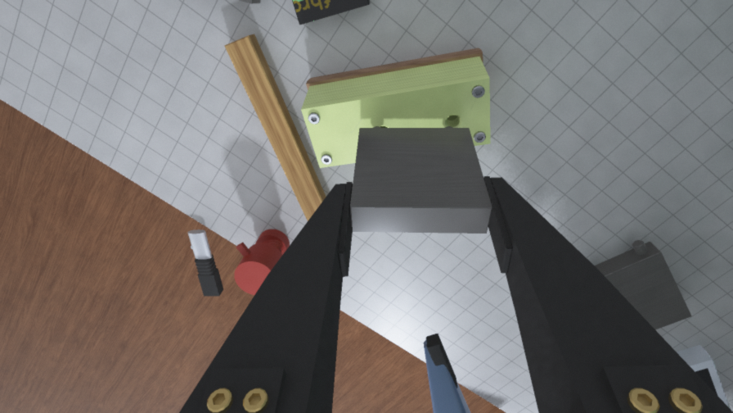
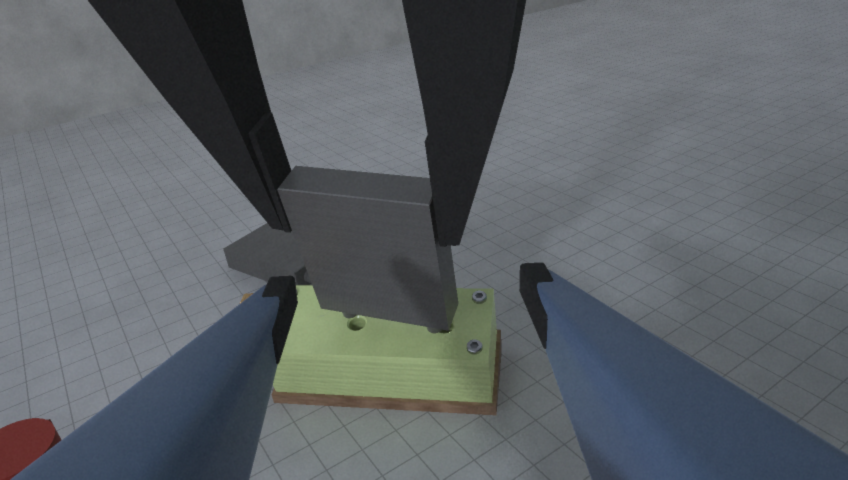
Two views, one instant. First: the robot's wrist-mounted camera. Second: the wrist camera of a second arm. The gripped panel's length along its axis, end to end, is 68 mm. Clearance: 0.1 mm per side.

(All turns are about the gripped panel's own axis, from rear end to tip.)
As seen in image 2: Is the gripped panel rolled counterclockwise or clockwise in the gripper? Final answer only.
Clockwise
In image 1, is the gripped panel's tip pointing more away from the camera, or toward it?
Away
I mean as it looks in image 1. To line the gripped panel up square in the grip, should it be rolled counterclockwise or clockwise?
Counterclockwise
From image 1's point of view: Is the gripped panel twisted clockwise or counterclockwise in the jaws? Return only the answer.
Clockwise
